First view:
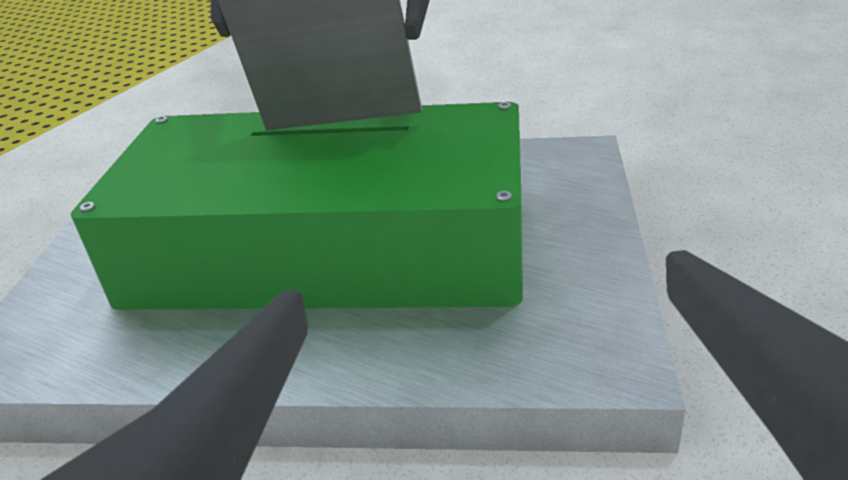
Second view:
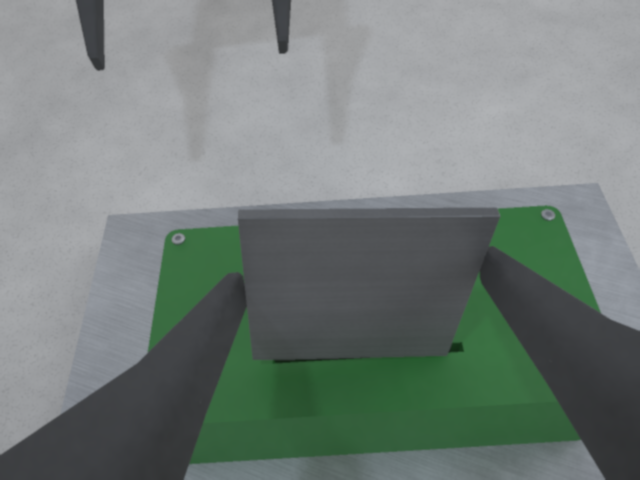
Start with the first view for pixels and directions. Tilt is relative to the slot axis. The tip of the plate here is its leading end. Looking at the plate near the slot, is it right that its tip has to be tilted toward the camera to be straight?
Yes

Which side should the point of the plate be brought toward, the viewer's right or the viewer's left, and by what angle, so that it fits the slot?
The viewer's left, 6°

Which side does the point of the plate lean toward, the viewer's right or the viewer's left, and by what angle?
The viewer's right, 6°

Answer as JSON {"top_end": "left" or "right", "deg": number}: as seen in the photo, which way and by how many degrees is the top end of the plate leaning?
{"top_end": "left", "deg": 6}

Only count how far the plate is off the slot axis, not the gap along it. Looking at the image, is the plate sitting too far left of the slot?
No
